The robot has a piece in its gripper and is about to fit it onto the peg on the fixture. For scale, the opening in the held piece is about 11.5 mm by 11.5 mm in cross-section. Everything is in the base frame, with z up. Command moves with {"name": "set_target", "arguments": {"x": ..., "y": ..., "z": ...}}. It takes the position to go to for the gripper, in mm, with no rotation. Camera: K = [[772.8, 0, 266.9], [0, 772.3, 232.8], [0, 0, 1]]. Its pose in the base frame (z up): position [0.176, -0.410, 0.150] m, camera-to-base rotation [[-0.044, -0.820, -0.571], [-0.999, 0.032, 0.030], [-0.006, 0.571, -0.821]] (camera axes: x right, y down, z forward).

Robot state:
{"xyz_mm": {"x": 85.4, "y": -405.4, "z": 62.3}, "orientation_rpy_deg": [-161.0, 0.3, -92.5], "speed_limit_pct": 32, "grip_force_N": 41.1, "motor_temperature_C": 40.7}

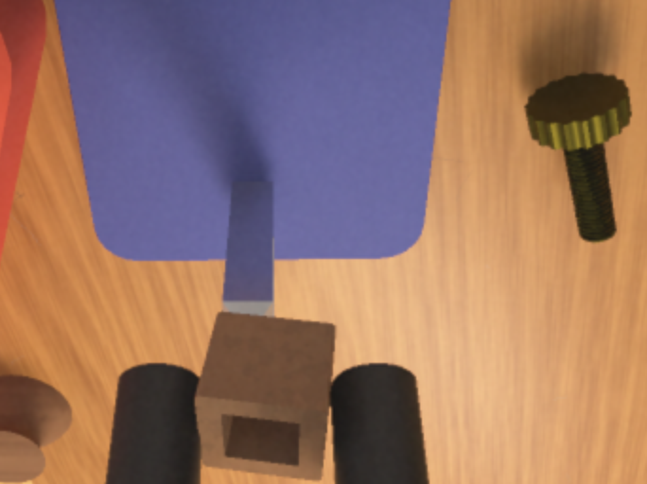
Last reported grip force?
41.1 N
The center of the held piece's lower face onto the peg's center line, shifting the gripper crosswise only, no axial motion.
{"name": "set_target", "arguments": {"x": 83.0, "y": -400.4, "z": 62.3}}
